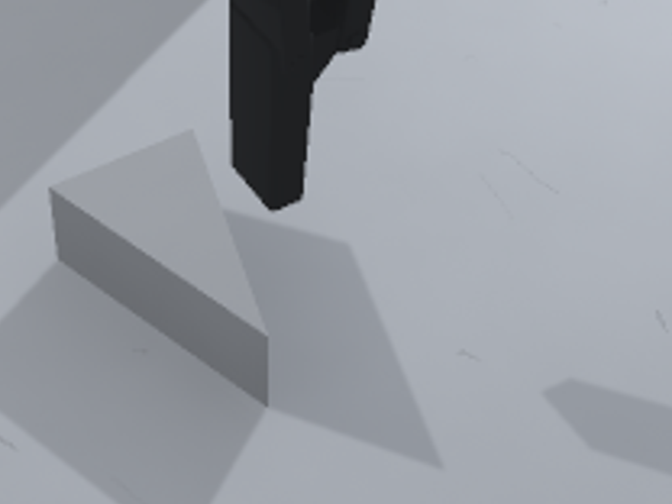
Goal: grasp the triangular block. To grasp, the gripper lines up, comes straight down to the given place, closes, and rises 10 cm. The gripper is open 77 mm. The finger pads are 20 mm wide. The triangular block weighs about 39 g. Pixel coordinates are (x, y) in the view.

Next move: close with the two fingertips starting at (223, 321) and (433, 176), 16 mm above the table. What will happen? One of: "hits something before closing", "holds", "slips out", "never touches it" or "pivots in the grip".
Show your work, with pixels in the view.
Way in: a finger hits the triangular block at (242, 320).
Answer: hits something before closing
